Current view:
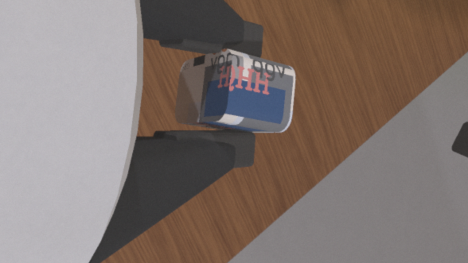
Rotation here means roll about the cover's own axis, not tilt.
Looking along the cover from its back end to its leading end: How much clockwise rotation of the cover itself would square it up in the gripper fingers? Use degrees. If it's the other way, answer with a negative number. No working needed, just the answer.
6
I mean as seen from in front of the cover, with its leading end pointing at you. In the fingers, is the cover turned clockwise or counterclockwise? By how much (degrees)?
6 degrees clockwise
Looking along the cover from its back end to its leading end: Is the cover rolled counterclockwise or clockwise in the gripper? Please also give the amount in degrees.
6 degrees counterclockwise
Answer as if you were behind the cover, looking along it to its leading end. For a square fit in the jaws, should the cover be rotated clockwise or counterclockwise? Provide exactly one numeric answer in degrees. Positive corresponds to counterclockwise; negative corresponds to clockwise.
-6
